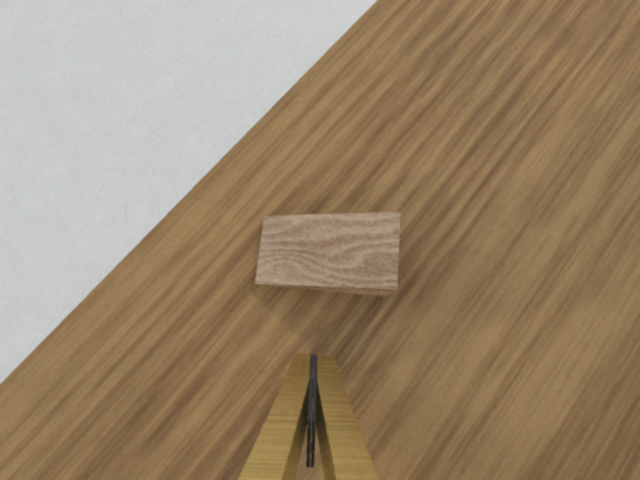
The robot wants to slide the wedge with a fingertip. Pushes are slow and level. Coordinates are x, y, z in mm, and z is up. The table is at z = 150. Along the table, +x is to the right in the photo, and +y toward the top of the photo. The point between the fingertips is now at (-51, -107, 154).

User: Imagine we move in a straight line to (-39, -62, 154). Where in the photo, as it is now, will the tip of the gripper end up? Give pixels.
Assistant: (341, 261)

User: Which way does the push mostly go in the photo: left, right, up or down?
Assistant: up

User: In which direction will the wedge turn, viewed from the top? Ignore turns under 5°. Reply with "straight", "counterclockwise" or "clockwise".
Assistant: straight
